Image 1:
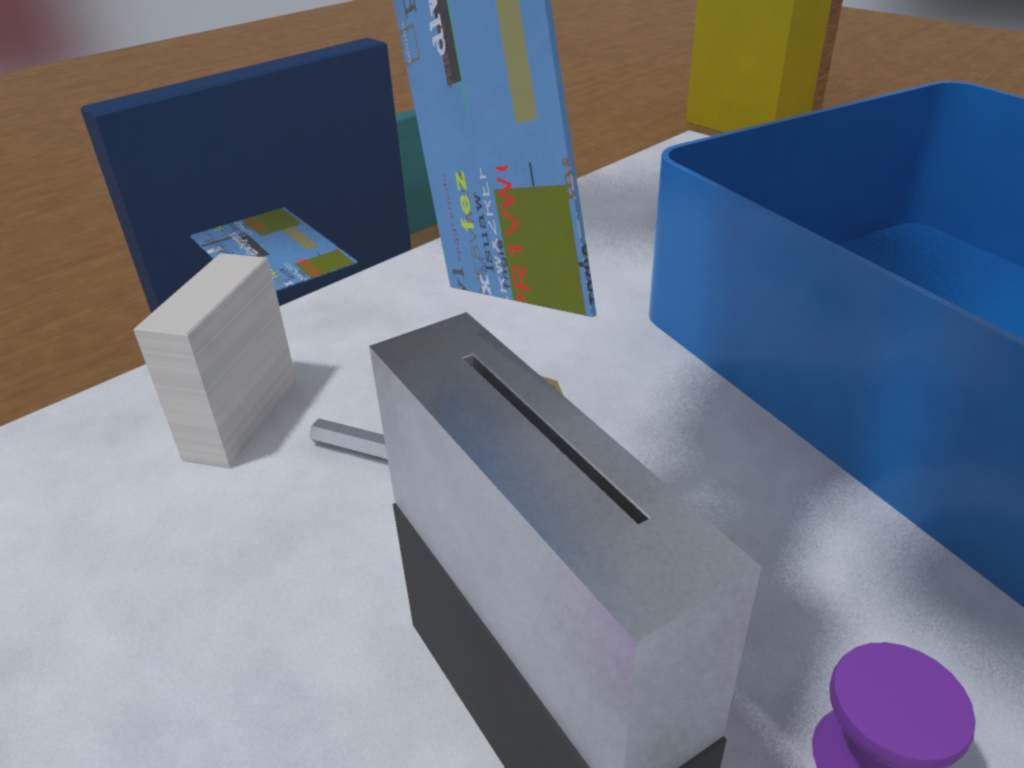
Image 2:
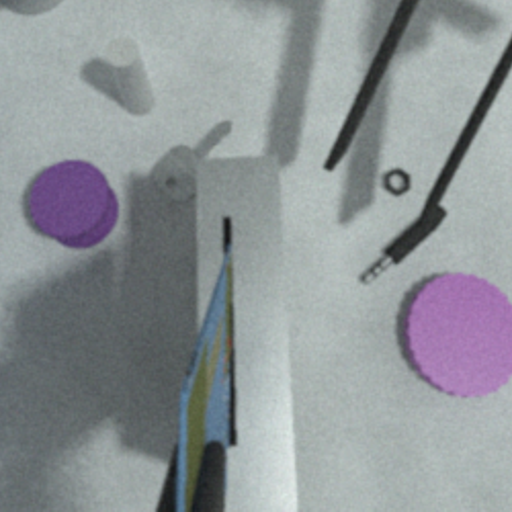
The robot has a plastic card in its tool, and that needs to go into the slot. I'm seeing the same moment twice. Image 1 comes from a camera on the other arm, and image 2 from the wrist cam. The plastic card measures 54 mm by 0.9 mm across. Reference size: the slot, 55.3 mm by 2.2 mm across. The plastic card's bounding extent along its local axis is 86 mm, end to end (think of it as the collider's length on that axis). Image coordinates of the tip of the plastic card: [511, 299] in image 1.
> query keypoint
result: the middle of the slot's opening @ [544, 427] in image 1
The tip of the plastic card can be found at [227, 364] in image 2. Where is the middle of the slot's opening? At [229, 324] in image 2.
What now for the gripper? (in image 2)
Swing the plastic card's tail end 2 degrees to the right and 21 degrees toward the top of the picture, pivoting on its tip. Roll it 4 degrees anticlockwise, as seen from its tail end. Shift the plastic card 10.0 mm toward the top of the picture. Then slide it straight in.
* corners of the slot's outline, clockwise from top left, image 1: [464, 358], [473, 354], [648, 516], [637, 522]
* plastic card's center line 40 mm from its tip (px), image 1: [467, 53]
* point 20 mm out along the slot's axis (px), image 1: [543, 333]
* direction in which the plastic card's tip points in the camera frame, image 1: [0.17, 0.94, 0.28]
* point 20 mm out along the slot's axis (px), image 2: [227, 318]
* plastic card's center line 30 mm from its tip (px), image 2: [216, 421]
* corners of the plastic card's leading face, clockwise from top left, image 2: [228, 250], [232, 250], [227, 481], [223, 481]
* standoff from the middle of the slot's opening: 21.6 mm
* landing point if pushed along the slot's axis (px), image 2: [229, 366]
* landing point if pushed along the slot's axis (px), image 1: [515, 399]
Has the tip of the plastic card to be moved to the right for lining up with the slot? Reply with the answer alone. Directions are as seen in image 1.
yes
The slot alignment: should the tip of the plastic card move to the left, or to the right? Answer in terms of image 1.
right
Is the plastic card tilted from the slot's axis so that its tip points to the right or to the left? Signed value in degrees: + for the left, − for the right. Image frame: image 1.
-8
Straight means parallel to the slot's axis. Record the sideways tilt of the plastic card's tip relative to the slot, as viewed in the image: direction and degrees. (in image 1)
Right, 8°
